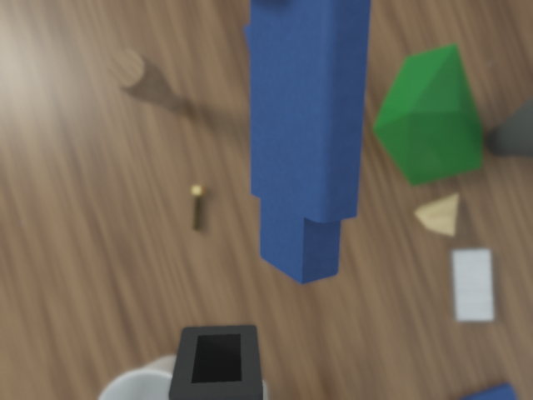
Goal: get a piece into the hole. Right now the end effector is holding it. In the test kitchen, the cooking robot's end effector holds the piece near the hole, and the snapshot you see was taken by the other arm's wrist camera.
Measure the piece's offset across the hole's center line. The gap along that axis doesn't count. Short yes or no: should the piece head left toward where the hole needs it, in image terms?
Yes
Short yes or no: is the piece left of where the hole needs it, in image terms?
No
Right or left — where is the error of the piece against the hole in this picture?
Right
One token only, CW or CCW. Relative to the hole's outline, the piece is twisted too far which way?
CCW
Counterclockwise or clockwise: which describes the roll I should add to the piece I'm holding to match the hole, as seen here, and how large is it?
Clockwise, 27°.
